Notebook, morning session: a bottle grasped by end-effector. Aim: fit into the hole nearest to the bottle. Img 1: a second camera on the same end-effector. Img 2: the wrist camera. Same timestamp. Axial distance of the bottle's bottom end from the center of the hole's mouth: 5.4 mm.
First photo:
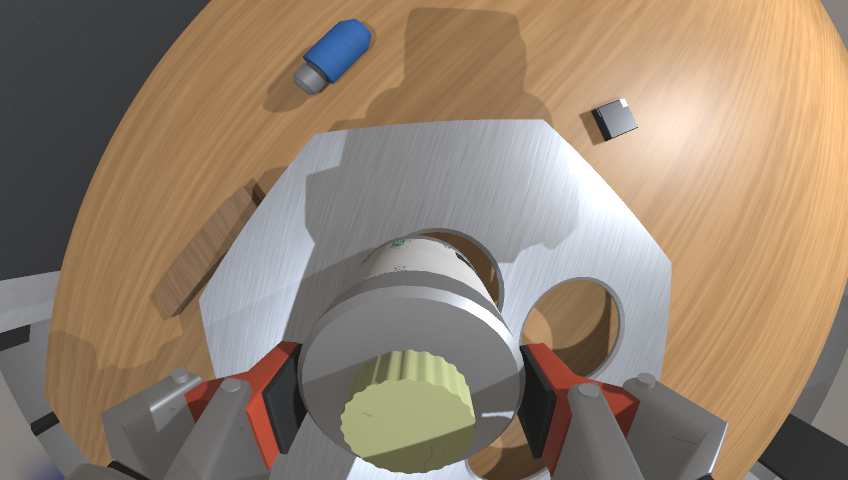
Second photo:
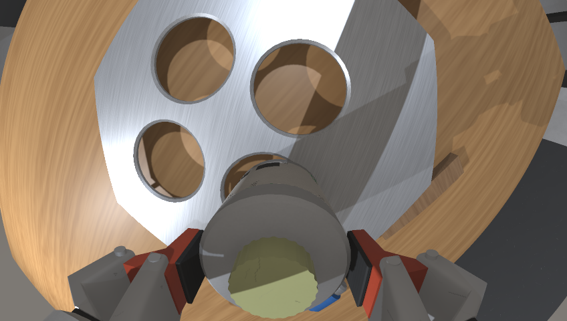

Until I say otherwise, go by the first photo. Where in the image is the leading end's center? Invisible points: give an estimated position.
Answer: (416, 298)
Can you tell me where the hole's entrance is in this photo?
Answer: (437, 296)
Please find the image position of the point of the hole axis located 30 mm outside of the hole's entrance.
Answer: (441, 314)
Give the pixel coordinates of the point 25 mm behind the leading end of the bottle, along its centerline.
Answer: (414, 320)
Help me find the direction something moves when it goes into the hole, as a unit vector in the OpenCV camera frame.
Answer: [-0.01, -0.06, 1.00]
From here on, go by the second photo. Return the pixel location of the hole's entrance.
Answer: (264, 196)
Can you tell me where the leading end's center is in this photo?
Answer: (278, 200)
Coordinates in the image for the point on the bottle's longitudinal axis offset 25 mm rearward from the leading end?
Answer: (277, 215)
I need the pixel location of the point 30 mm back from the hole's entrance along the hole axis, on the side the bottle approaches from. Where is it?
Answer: (260, 218)
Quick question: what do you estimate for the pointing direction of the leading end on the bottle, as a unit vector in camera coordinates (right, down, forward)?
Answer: [0.00, -0.17, 0.99]
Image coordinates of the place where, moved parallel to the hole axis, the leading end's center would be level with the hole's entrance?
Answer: (278, 197)
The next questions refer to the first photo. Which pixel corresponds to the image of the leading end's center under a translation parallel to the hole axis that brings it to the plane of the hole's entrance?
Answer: (416, 295)
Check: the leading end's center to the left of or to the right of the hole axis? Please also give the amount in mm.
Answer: left, 9.8 mm
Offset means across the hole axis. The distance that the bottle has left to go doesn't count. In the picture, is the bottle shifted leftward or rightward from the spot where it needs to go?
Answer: It's shifted leftward.
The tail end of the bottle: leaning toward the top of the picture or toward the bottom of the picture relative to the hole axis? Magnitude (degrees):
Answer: down, 6 degrees
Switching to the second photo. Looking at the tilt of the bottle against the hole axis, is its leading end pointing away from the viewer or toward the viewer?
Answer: away
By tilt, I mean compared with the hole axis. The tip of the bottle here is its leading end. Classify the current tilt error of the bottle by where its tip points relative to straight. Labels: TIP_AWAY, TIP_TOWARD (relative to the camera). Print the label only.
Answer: TIP_AWAY
